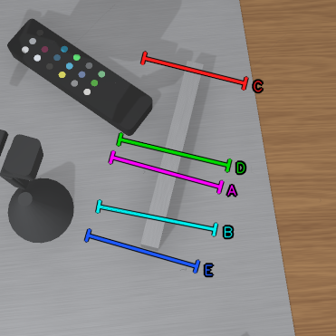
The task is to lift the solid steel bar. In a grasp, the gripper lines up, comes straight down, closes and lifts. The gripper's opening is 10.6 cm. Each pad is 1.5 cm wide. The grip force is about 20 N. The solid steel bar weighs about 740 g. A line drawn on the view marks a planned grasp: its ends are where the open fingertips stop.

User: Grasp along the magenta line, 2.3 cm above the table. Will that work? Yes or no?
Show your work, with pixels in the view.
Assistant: Open fingertips: (112, 157) and (220, 187)
Way in: clear.
The fingers overlap it by 0.8 cm from their tips.
Width at the pads: 1.6 cm
Once gripped, the pads press on it head-on.
Weight: about 740 g
Center of mass: (172, 155), 2.1 cm horizontally from the middle of where it's gripped
The pads can hold that.
Answer: Yes
